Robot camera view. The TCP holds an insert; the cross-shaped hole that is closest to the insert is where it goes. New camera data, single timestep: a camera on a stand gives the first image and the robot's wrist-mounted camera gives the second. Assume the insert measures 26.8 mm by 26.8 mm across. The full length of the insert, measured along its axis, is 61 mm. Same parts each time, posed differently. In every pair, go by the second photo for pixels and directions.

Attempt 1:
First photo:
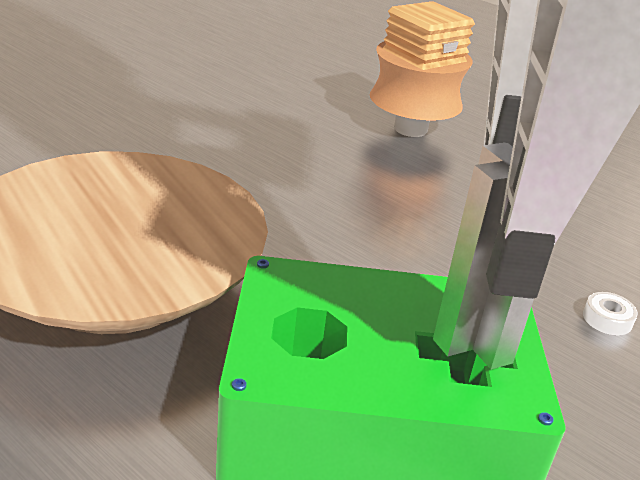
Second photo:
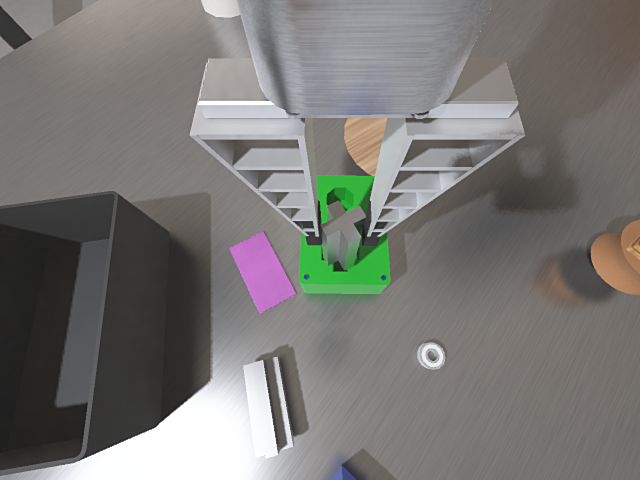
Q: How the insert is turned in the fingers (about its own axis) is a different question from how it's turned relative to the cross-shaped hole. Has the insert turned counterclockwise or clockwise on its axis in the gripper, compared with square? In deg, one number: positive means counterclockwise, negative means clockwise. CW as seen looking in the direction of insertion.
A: 29

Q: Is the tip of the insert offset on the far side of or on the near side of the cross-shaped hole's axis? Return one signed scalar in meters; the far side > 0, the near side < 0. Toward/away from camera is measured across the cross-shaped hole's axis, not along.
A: -0.0023

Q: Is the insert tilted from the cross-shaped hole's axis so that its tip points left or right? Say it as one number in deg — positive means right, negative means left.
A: 0

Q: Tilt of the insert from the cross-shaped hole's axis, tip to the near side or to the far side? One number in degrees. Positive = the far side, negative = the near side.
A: 0

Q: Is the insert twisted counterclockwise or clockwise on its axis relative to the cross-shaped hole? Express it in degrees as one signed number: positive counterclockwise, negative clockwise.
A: 29

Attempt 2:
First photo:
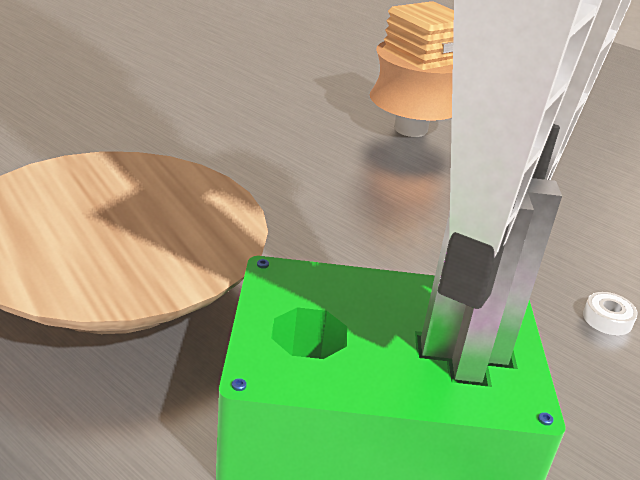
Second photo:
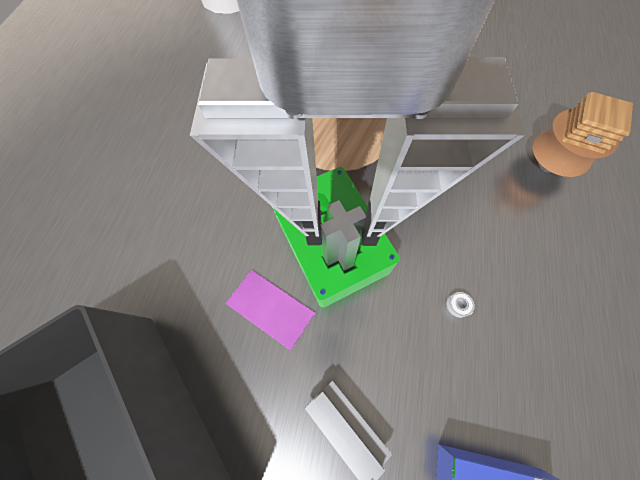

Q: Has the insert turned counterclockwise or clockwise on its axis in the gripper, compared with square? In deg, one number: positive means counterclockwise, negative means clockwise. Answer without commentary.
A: 28

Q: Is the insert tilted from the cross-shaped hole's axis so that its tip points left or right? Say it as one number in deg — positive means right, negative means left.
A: 0

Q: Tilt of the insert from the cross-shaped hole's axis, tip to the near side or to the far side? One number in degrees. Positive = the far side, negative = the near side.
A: 0

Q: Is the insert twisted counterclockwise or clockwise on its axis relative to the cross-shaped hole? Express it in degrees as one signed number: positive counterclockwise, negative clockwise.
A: 0

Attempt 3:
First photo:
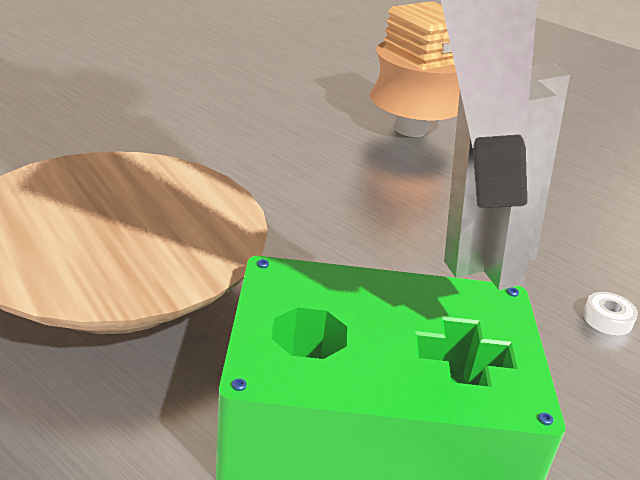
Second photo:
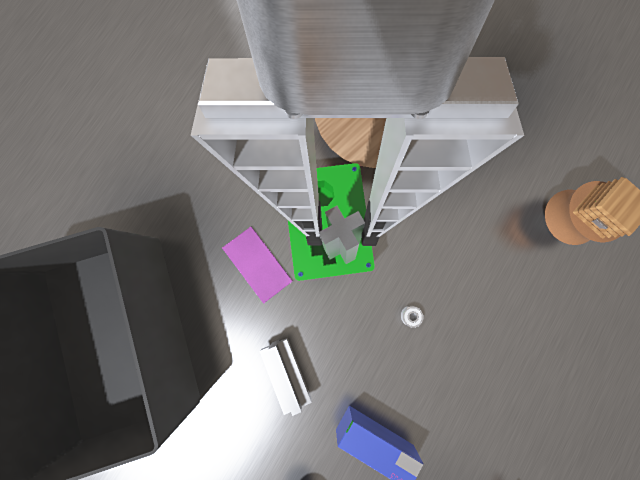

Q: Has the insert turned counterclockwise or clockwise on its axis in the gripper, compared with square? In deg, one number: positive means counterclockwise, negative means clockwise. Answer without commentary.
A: 29

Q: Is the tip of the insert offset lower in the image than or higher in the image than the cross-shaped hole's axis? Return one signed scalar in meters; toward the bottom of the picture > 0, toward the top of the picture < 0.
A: 0.0016

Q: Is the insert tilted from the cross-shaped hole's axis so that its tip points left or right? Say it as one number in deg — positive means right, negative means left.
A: 5

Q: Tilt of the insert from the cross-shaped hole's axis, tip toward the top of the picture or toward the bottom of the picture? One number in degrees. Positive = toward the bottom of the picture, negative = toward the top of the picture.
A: 7

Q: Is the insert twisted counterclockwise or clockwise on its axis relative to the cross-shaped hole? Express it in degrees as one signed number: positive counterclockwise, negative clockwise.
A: 20

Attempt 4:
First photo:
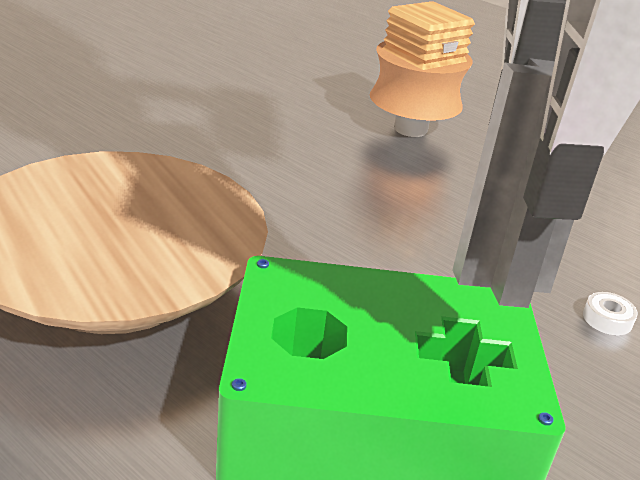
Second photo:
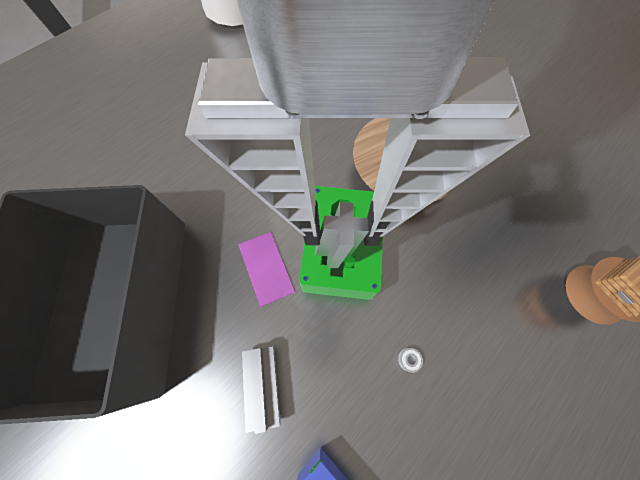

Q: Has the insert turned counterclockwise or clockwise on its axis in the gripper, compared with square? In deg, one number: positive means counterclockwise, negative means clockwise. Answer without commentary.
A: 0

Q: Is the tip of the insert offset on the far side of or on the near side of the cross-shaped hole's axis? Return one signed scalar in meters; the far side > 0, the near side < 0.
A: -0.0033

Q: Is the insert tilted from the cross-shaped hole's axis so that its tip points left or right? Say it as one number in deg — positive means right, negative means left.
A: -6

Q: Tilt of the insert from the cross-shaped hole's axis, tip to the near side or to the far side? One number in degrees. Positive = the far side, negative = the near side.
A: 2

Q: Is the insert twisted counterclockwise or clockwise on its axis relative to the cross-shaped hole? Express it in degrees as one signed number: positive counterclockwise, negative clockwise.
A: 5

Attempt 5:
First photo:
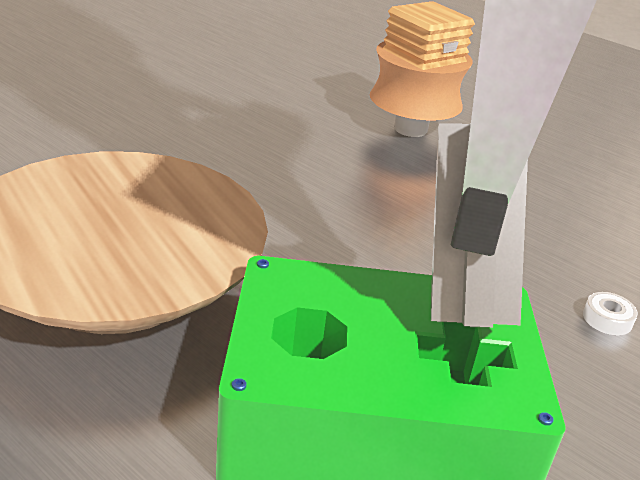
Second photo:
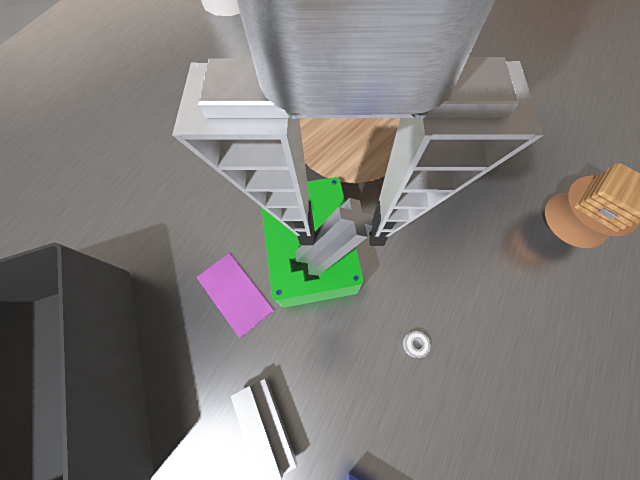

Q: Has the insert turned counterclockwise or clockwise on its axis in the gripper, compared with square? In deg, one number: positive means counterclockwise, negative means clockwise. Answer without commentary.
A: 9

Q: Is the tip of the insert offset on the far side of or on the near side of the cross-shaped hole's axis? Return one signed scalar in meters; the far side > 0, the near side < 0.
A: -0.0012

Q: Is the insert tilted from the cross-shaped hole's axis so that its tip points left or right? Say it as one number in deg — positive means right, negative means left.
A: -33

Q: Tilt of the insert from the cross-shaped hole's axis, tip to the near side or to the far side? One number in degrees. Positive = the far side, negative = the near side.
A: -3

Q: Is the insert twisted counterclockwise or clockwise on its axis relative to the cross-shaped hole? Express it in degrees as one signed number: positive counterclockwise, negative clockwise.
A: -5
